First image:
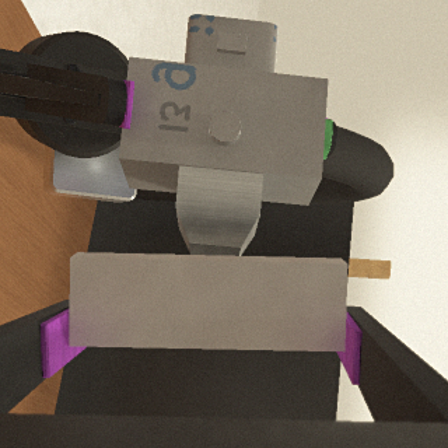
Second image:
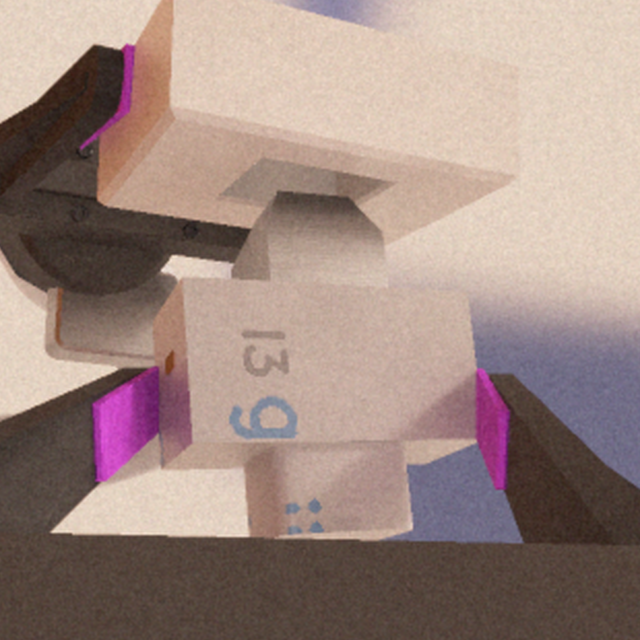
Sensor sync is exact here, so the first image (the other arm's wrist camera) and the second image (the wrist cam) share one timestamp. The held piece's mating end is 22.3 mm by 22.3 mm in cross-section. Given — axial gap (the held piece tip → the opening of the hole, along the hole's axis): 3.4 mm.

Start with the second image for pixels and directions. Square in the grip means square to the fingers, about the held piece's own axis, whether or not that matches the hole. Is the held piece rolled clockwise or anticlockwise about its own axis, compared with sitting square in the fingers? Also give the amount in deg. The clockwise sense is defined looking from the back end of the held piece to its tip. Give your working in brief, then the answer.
Across its tip, its midline runs from (266, 206) to (334, 212)
Square in the fingers, that would run from (264, 212) to (337, 205)
So it's rolled about 24° clockwise
Answer: 24° clockwise
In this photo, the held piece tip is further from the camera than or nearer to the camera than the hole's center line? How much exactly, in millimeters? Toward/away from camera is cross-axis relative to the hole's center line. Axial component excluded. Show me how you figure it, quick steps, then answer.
The second image: tip at (301, 209), hole at (302, 191)
The first image: tip at (215, 251), hole at (215, 263)
Let g be the gap along the axis, d the offset away from the second image's camera, and s the offset to the right in the second image
s ≈ -0.3 mm
In the second image it looks 3.3 mm out along the axis: 0.95 g + 0.32 d = 3.3
In the first image it looks -0.2 mm across the axis (right is positive): 0.33 d + 0.94 s = -0.2
Solving: g = 3.4 mm, d = 0.2 mm
Answer: 0.2 mm further
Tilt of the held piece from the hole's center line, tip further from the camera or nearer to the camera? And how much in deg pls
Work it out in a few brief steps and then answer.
If it were straight, the held piece would be seen about 73° from end-on
It's seen about 66° from end-on
Its back end leans 73 - 66 = 7° nearer to the camera, so its tip points further from the camera
Answer: 7° further
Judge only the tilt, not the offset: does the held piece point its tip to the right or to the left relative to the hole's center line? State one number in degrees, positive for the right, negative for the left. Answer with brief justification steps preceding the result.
Tip at (301, 209)
50 mm back along its center line: (323, 468)
If it were straight, that would be at (294, 472)
The difference has a component of 29.3 px to the right
At about 5.48 px/mm, that's 29.3 / 5.48 = 5.3 mm
Its back end leans asin(5.3 / 50) = 6° that way, so its tip points to the left
Answer: -6
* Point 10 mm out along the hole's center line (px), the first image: (216, 227)
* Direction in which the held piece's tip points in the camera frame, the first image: [-0.07, 0.99, -0.11]
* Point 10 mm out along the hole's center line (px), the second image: (301, 242)
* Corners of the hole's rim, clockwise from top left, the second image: (219, 198), (265, 159), (391, 183), (334, 218)
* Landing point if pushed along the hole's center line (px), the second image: (301, 191)
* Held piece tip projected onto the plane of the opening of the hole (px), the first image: (214, 263)
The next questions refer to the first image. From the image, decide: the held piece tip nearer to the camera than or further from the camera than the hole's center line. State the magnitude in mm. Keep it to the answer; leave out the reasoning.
0.3 mm nearer
